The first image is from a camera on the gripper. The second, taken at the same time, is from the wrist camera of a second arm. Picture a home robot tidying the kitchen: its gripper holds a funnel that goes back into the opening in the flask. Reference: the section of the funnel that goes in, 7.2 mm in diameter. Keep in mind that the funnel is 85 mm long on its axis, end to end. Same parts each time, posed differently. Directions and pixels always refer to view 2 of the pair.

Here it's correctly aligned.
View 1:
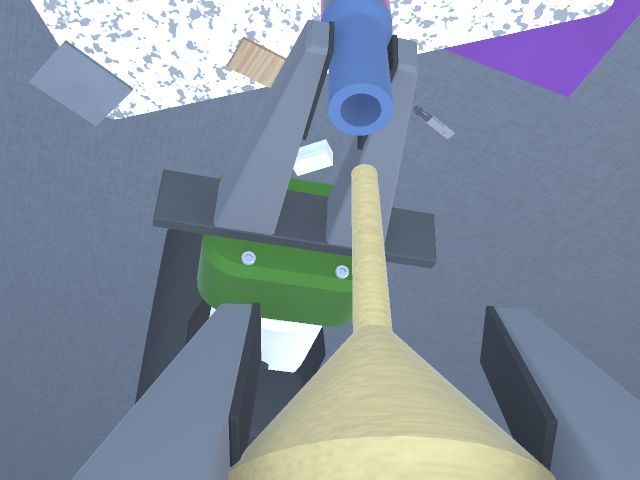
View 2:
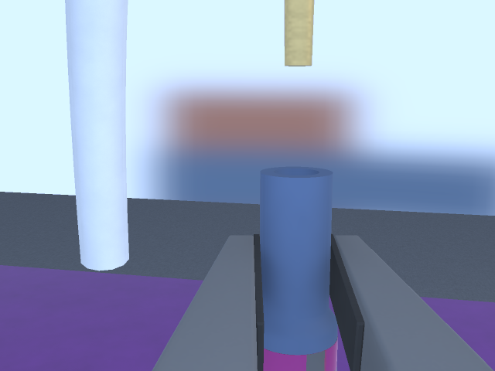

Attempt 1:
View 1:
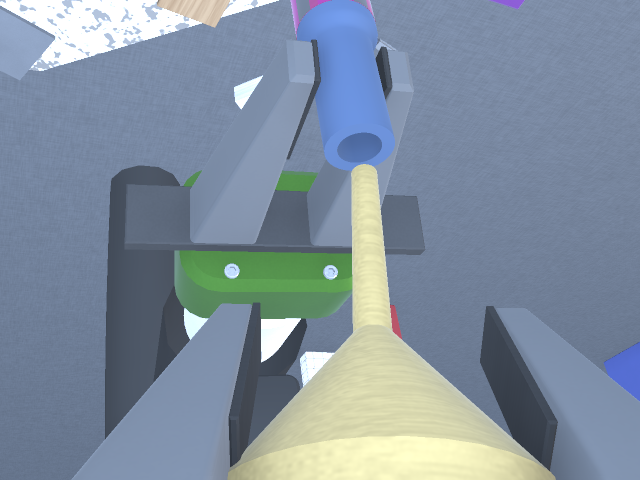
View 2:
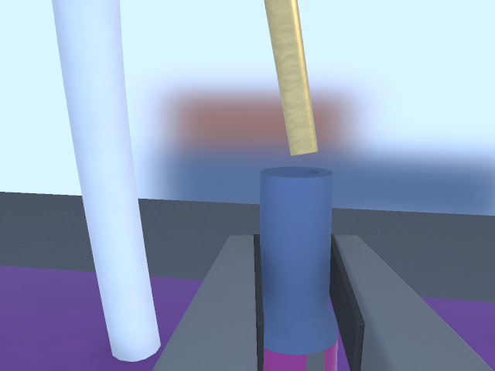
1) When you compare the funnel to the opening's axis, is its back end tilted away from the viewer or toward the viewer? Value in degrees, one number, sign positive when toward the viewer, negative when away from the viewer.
-6
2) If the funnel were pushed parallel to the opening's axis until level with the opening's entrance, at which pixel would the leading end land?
[304, 174]
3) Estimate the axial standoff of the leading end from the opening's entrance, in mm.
4.5

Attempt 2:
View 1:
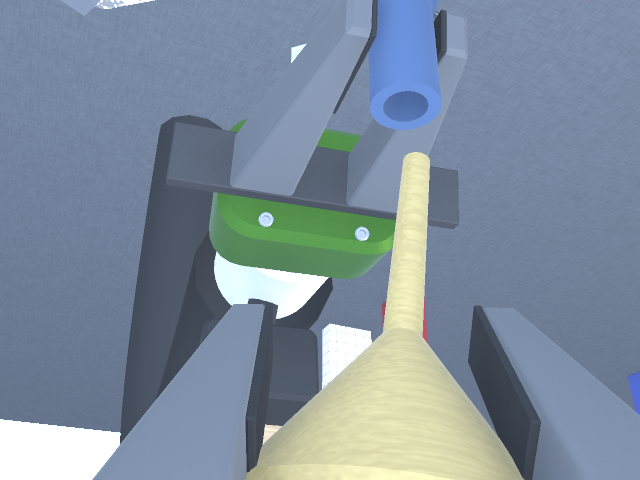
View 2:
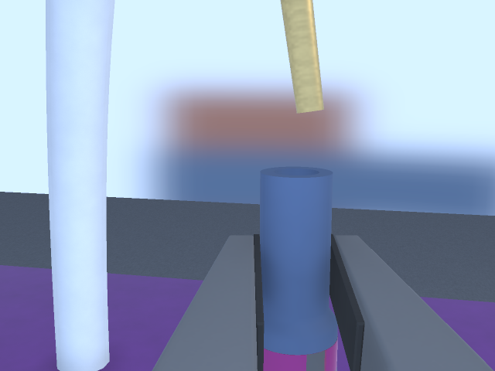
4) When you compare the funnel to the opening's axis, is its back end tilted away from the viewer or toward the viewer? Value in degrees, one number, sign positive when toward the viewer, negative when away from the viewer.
-2
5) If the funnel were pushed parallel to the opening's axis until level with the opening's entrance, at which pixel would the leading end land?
[309, 173]
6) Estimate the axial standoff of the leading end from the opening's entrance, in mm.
13.2

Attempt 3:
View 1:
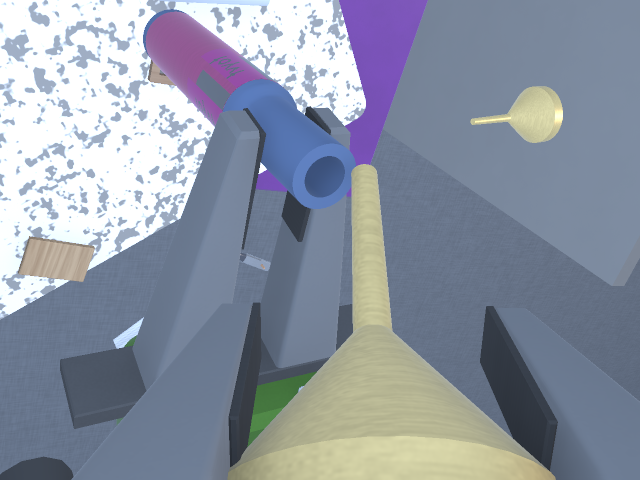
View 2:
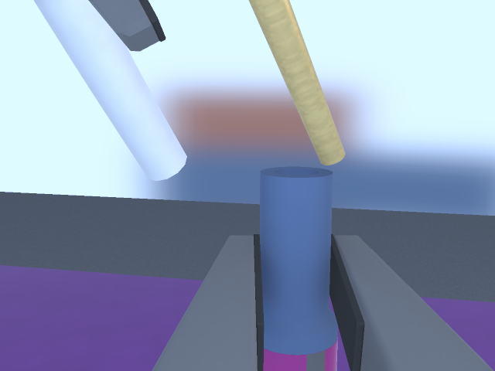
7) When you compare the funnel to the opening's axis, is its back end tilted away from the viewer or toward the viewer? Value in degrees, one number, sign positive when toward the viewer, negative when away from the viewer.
24
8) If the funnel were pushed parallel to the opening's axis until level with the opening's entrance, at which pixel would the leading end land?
[332, 170]
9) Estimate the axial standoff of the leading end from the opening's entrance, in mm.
3.0

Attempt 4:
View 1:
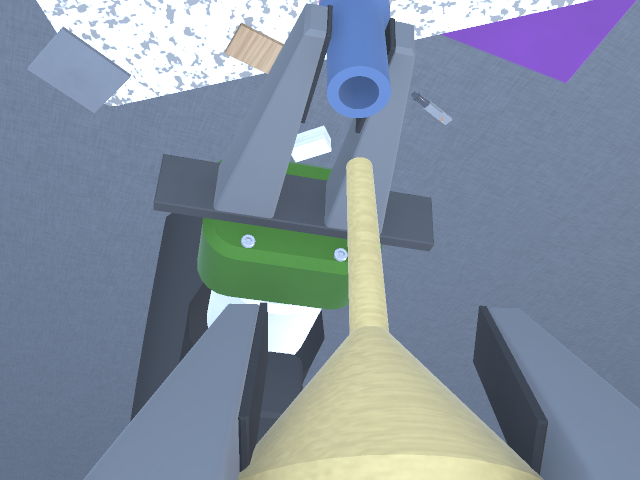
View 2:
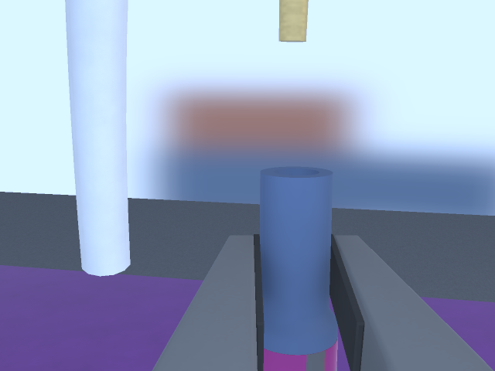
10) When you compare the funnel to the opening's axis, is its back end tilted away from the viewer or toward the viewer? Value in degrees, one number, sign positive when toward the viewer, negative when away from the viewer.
2
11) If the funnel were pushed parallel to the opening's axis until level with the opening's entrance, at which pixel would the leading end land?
[290, 171]
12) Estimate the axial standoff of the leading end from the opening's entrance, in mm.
27.9

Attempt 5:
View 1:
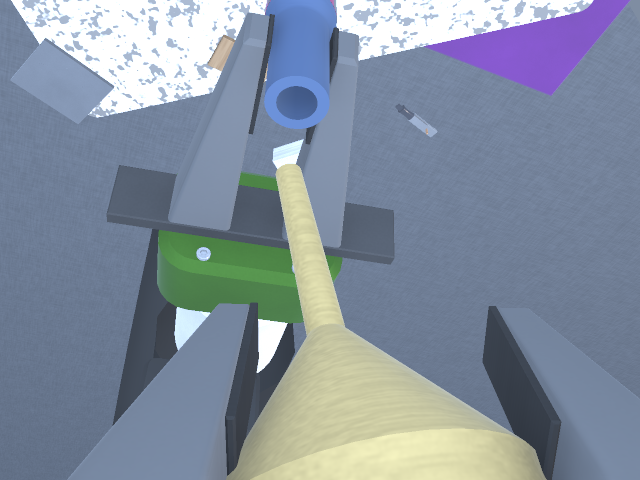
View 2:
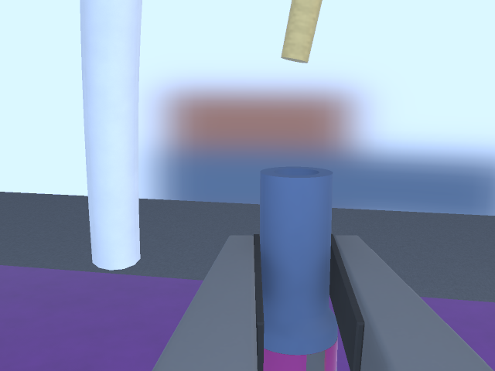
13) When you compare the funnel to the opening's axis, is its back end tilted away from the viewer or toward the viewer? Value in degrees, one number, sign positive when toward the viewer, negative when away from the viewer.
-3
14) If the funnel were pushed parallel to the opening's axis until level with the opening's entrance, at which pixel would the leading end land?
[292, 172]
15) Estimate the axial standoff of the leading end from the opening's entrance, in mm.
23.8
